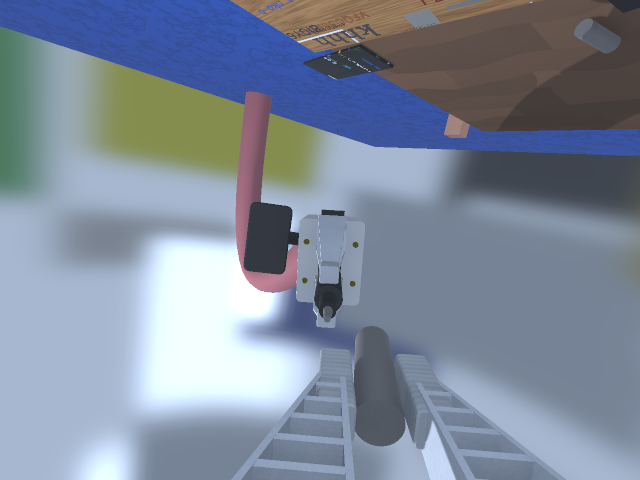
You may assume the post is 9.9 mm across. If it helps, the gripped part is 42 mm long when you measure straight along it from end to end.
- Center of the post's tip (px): (327, 319)
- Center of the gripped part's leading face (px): (372, 341)
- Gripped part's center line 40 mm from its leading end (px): (378, 416)
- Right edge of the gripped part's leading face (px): (389, 340)
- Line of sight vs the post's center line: 23.3 deg
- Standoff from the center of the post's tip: 20.2 mm
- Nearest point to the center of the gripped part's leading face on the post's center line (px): (326, 340)
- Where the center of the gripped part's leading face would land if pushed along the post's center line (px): (366, 320)
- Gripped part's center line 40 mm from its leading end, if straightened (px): (391, 415)
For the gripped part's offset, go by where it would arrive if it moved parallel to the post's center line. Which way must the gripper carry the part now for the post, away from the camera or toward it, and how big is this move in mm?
Toward the camera, 2.2 mm.
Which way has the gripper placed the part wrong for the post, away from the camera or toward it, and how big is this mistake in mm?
Away from the camera, 2.2 mm.
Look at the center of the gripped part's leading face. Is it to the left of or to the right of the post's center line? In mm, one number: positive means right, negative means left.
18.0
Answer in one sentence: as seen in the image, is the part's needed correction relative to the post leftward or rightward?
Its needed correction is leftward.
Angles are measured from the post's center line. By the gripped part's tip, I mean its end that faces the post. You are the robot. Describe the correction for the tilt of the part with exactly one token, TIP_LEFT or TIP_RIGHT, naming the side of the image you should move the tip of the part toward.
TIP_LEFT
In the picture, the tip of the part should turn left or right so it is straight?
left
